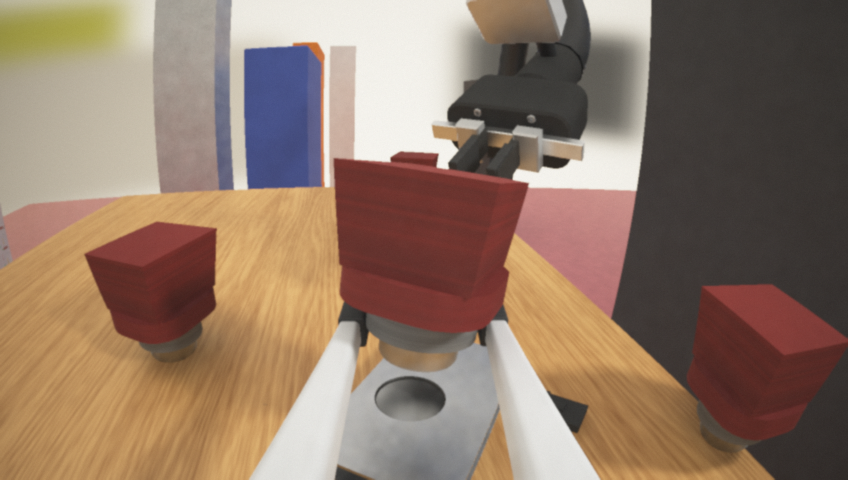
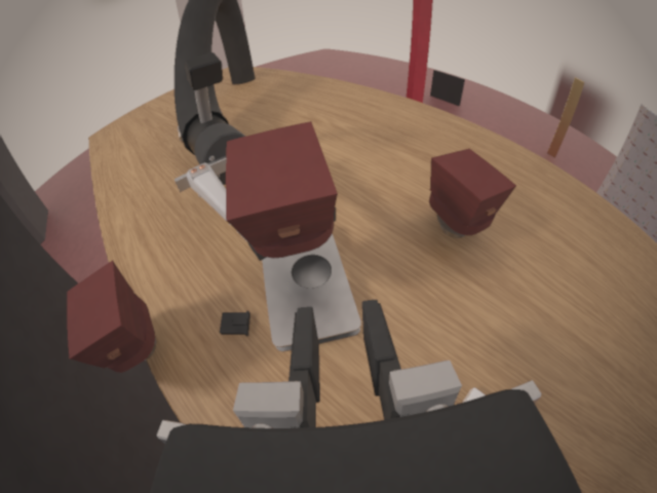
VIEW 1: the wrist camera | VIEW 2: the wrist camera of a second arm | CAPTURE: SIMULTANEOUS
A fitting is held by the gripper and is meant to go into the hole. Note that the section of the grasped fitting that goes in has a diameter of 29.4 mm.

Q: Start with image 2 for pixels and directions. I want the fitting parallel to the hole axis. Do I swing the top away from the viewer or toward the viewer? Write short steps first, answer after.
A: If it were straight, the fitting would be seen about 43° from end-on
It's seen about 34° from end-on
Its top leans 43 - 34 = 9° toward the viewer, so its tip points away from the viewer
So: away

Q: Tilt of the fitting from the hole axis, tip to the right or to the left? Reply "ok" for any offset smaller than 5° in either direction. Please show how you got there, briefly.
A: Tip at (294, 234)
50 mm back along its center line: (280, 185)
If it were straight, that would be at (282, 175)
The difference has a component of 3.8 px to the left
At about 1.81 px/mm, that's 3.8 / 1.81 = 2.1 mm
Its top leans asin(2.1 / 50) = 2° that way, so its tip points to the right
So: ok

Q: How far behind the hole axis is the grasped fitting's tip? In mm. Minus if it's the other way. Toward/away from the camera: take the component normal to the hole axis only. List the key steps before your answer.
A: Image 2: tip at (294, 234), hole at (311, 270)
Image 1: tip at (417, 353), hole at (410, 397)
Let g be the gap along the axis, d the offset away from image 2's camera, and s the offset to the right in image 2
s ≈ -7.2 mm
In image 2 it looks 26.6 mm out along the axis: 0.57 g + 0.82 d + 0.03 s = 26.6
In image 1 it looks 16.4 mm out along the axis: 0.76 g - 0.59 d + 0.27 s = 16.4
Solving: g = 32.2 mm, d = 10.3 mm
So: +10.3

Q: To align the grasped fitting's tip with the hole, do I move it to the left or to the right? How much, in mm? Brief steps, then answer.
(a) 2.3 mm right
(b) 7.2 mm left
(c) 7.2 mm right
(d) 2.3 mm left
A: Tip at (294, 234), hole at (311, 270)
Gap along the axis ≈ 32.2 mm
Pushed straight in, it lands at (300, 261)
Its miss has a component of 9.3 px to the left
Scale that way ≈ 1.3 px/mm
Offset = 9.3 / 1.3 = 7.2 mm
So: c
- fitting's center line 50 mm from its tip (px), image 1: (437, 220)
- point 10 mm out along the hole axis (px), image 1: (410, 379)
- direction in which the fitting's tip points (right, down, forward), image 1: [-0.14, 0.97, 0.20]
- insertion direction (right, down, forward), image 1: [-0.03, 0.94, 0.33]
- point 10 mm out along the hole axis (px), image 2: (310, 262)
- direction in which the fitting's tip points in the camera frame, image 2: [0.05, 0.49, 0.87]
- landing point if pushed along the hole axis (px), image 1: (415, 416)

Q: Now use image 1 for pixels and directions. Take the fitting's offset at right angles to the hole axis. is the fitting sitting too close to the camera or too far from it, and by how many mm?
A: too close to the camera, 12.3 mm
